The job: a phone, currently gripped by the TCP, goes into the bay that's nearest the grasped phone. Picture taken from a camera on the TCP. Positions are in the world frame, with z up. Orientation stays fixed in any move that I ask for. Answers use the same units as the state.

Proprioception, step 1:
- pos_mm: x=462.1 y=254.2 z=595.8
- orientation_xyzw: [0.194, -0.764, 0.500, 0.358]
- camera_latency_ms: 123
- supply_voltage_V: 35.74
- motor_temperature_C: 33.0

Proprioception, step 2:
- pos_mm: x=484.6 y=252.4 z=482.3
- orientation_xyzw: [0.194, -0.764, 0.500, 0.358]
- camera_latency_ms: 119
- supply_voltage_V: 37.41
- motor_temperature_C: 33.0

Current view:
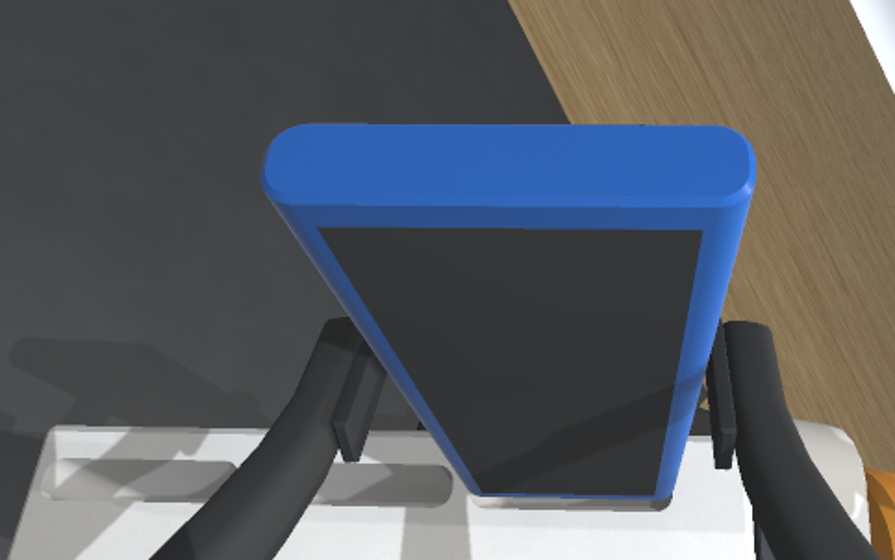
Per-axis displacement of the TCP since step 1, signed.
x=22.5 y=-1.8 z=-113.5
